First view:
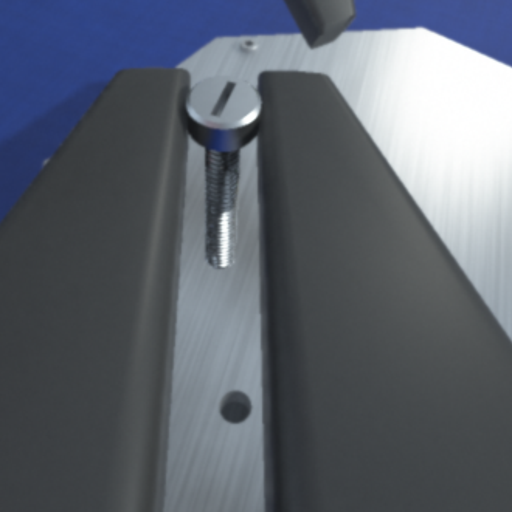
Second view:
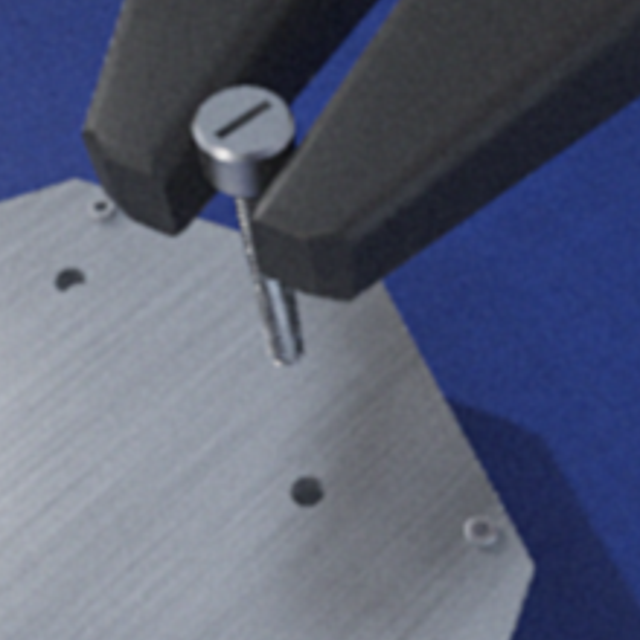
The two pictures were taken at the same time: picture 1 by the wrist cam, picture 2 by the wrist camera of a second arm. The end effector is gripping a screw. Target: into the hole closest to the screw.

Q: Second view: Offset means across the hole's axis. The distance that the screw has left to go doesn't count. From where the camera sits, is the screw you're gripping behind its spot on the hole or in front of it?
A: In front
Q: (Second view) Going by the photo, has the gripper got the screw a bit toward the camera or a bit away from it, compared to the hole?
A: A bit toward the camera, 3 mm.
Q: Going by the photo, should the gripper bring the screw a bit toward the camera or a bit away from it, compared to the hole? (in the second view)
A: A bit away from the camera, 3 mm.
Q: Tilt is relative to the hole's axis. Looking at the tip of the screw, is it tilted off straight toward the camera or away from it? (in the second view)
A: Toward
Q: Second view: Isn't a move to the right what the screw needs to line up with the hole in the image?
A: No
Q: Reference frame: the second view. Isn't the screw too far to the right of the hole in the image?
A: Yes
